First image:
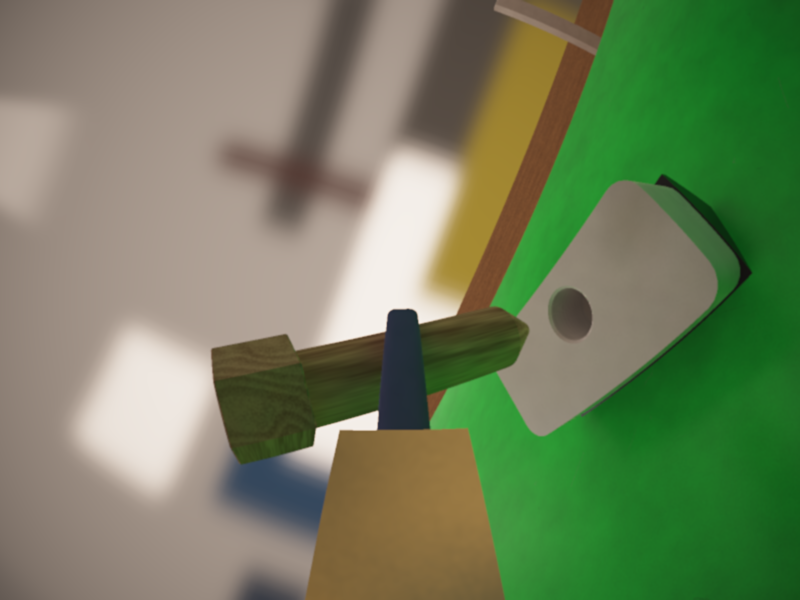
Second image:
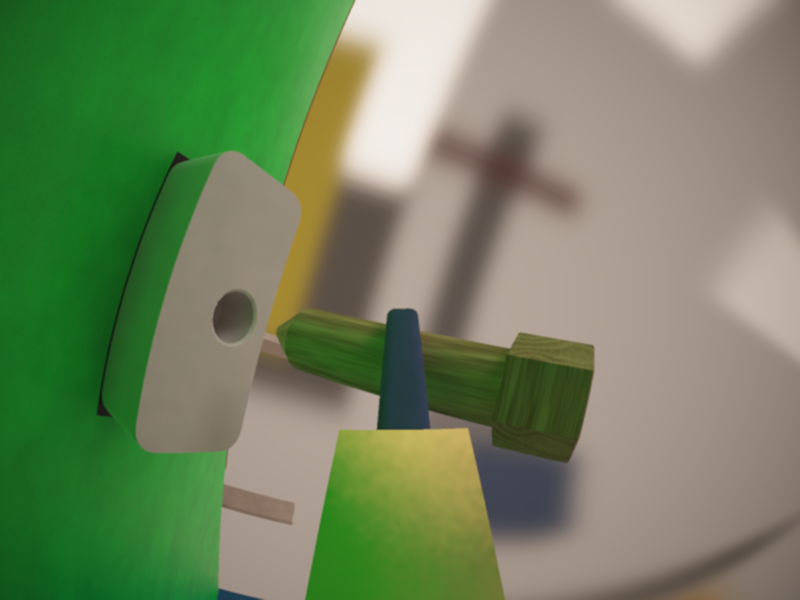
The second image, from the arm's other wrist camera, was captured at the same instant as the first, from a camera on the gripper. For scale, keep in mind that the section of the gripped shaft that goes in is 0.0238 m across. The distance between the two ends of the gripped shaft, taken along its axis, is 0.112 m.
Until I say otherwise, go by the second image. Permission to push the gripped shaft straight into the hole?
Yes. It's lined up and straight, so push it straight in.
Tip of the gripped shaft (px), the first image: (524, 329)
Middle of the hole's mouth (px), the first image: (569, 314)
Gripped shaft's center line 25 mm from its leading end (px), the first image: (476, 343)
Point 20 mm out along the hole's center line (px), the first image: (540, 324)
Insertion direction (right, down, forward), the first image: [0.89, -0.17, 0.43]
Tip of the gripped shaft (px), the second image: (280, 331)
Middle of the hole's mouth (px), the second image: (235, 318)
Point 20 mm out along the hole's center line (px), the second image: (264, 326)
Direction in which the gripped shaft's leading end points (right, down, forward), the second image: [-0.88, -0.15, 0.44]
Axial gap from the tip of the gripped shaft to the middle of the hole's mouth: 29.7 mm
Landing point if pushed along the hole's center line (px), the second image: (235, 318)
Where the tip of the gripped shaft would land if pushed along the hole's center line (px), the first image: (569, 314)
